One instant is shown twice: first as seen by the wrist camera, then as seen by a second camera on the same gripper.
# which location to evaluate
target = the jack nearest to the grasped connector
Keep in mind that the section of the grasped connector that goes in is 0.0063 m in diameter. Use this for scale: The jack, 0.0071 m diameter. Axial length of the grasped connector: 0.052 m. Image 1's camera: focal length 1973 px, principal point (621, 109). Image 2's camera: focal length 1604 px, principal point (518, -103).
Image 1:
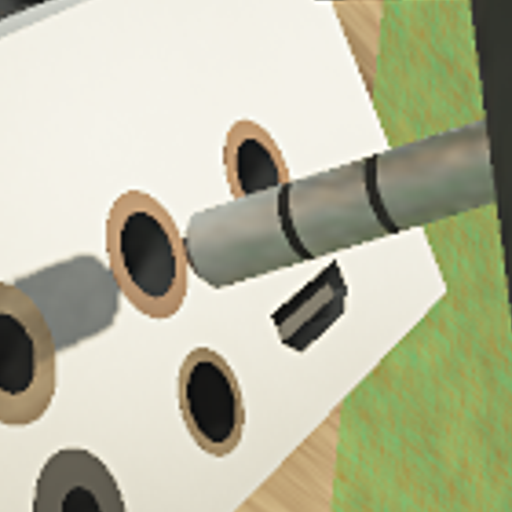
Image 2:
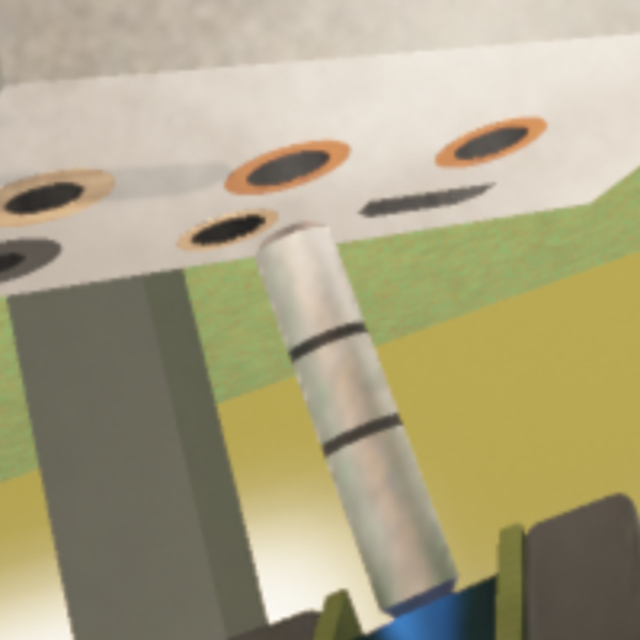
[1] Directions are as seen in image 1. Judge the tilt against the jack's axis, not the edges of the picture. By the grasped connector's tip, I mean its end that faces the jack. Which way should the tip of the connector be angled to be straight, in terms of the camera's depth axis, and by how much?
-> Away from the camera, 5.1°
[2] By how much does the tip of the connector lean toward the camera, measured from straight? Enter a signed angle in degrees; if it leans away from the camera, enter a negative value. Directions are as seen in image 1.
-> 5.1°
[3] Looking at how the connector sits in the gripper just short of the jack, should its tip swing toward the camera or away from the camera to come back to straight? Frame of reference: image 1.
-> Its tip should swing 5.1° away from the camera.
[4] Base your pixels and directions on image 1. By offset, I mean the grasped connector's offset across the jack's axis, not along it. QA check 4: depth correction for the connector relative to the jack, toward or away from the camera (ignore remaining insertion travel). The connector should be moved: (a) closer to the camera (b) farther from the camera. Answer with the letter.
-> b
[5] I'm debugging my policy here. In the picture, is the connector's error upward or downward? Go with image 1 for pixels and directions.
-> Downward
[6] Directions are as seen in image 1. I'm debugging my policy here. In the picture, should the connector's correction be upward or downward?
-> Upward
